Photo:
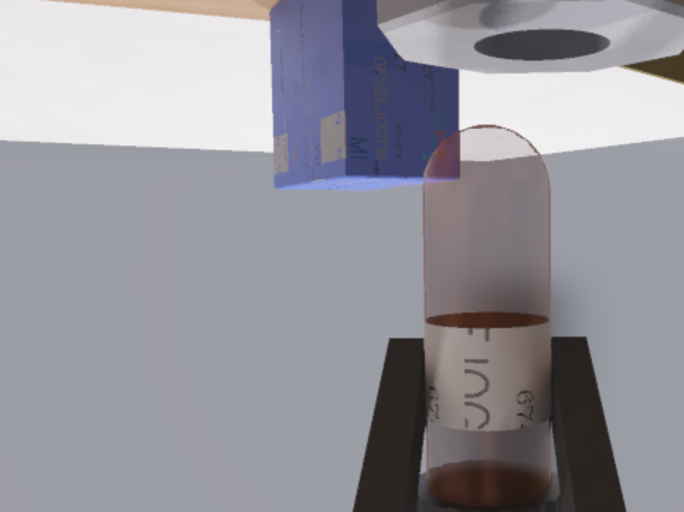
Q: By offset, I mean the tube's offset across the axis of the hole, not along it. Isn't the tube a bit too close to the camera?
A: Yes

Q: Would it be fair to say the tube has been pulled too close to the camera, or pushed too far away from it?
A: pulled

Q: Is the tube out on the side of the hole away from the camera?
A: No

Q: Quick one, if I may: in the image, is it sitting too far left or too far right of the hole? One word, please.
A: left

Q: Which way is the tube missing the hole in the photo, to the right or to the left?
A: It's missing it to the left.

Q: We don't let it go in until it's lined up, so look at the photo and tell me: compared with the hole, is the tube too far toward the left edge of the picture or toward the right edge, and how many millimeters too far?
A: Toward the left edge, 11 mm
